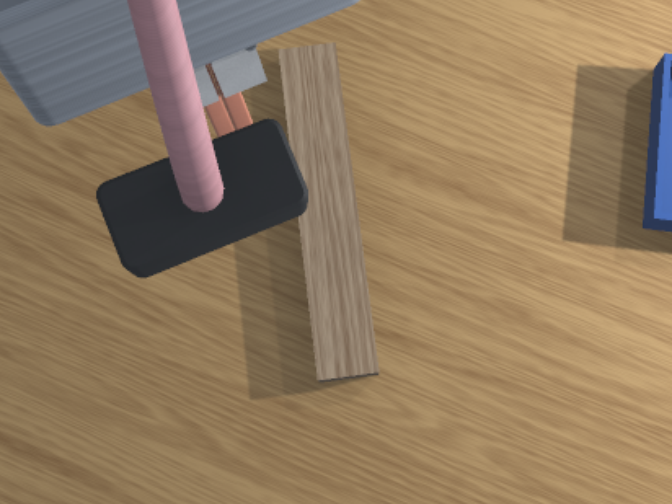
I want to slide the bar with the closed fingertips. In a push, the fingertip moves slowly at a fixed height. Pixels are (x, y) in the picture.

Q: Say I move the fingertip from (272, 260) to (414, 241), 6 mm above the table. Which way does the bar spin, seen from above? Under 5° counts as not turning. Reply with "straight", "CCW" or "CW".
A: CCW
